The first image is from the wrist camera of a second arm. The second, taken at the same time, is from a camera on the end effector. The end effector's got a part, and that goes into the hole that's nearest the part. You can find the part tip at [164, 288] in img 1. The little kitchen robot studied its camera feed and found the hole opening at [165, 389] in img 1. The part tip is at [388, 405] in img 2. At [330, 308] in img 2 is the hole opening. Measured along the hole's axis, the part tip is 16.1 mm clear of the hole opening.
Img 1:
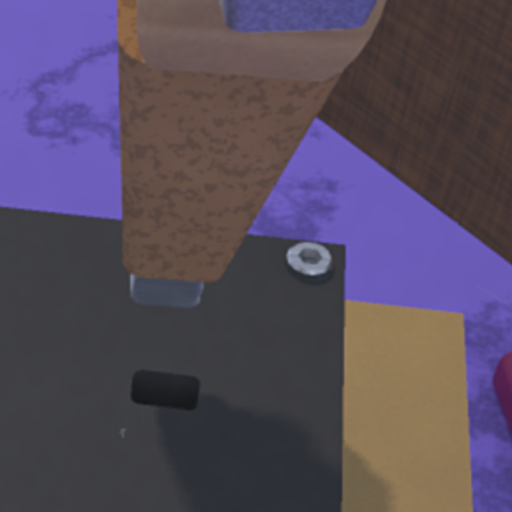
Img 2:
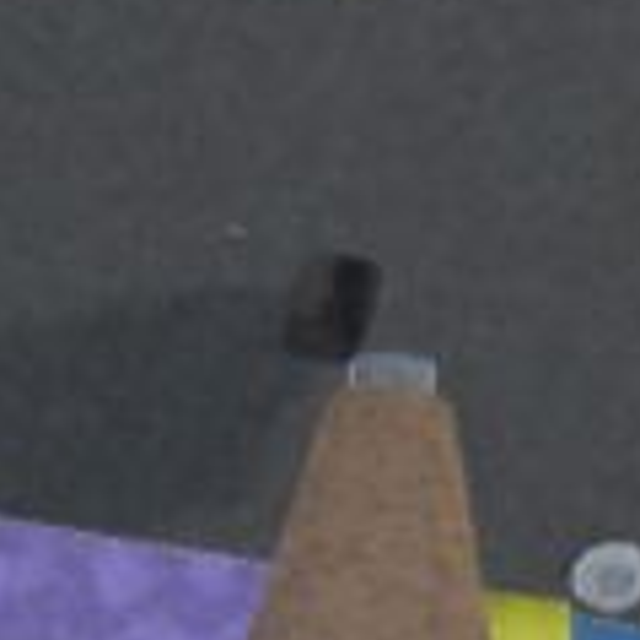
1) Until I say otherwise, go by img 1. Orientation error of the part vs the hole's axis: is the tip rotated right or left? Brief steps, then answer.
Tip at [164, 288]
30 mm back along its center line: [205, 126]
If it were straight, that would be at [190, 111]
The difference has a component of 16.6 px right
At about 8.5 px/mm, that's 16.6 / 8.5 = 2.0 mm
Its rear end leans asin(2.0 / 30) = 4° that way, so its tip points left
=> Left

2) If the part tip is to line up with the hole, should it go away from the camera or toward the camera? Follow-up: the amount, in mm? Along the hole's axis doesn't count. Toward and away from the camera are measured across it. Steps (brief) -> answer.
Img 1: tip at [164, 288], hole at [165, 389]
Img 2: tip at [388, 405], hole at [330, 308]
Let g be the gap along the axis, d the offset away from img 1's camera, and s the offset to the right in img 1
s ≈ -2.3 mm
In img 1 it looks 13.3 mm out along the axis: 0.66 g + 0.75 d + 0.01 s = 13.3
In img 2 it looks 3.9 mm across the axis (right is positive): 0.96 d - 0.26 s = 3.9
Solving: g = 16.3 mm, d = 3.4 mm
=> Toward, 3.4 mm

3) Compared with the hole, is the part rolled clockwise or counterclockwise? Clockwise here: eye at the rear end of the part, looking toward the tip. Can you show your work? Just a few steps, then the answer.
Across its tip, its midline runs from [131, 286] to [196, 291]
Matched to the hole, that would run from [131, 283] to [196, 294]
So it's rolled about 6° counterclockwise
=> Counterclockwise

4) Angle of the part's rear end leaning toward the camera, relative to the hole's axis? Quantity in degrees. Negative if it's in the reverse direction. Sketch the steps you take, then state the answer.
Tip at [164, 288]
30 mm back along its center line: [205, 126]
If it were straight, that would be at [190, 111]
The difference has a component of 11.5 px toward the camera
At about 5.47 px/mm, that's 11.5 / 5.47 = 2.1 mm
Its rear end leans asin(2.1 / 30) = 4° that way, so its tip points away from the camera
=> 4
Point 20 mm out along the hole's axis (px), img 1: [181, 289]
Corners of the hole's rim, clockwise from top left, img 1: [133, 368], [201, 376], [198, 411], [129, 403]
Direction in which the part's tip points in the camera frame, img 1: [-0.05, 0.56, 0.83]
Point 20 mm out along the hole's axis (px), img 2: [334, 452]
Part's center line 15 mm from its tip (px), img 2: [376, 534]
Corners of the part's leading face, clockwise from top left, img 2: [354, 349], [436, 359], [420, 459], [341, 449]
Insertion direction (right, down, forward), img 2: [0.01, -0.57, 0.82]
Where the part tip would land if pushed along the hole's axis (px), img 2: [381, 292]
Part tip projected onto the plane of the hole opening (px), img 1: [152, 369]

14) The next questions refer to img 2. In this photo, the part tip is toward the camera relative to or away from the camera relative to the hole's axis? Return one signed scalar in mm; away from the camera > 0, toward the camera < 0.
-1.2
